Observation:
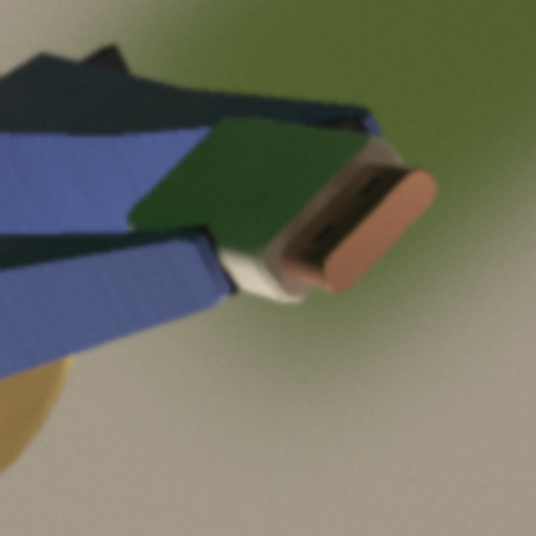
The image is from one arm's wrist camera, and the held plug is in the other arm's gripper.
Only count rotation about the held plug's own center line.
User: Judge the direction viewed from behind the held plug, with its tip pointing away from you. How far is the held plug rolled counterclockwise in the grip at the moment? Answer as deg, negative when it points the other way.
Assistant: -15
